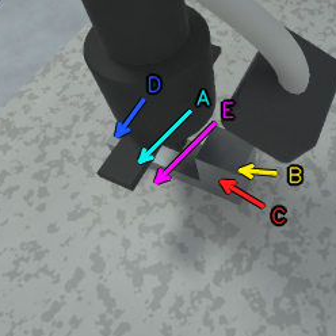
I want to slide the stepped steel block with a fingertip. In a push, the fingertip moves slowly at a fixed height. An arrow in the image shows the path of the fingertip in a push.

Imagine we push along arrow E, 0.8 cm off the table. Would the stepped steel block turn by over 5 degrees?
Yes.
